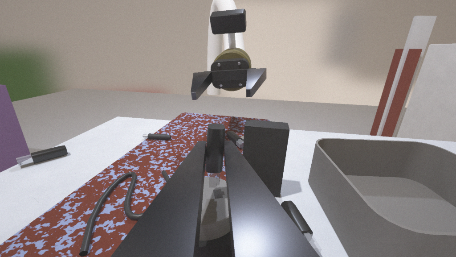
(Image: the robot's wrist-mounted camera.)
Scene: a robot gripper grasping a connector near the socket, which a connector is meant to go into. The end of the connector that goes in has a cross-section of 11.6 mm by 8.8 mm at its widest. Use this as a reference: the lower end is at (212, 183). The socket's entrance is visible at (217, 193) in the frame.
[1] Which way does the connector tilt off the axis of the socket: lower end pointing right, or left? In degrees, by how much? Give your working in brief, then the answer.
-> Lower end at (212, 183)
50 mm back along its center line: (216, 130)
If it were straight, that would be at (212, 130)
The difference has a component of 3.3 px right
At about 1.27 px/mm, that's 3.3 / 1.27 = 2.6 mm
Its top leans asin(2.6 / 50) = 3° that way, so its lower end points left
Answer: Left, 3 degrees
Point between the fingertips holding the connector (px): (215, 145)
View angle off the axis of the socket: 51 degrees
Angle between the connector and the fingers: 91 degrees
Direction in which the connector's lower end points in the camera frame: [-0.08, 0.93, 0.35]
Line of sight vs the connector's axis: 54 degrees
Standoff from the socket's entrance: 12.4 mm
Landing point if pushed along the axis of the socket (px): (212, 195)
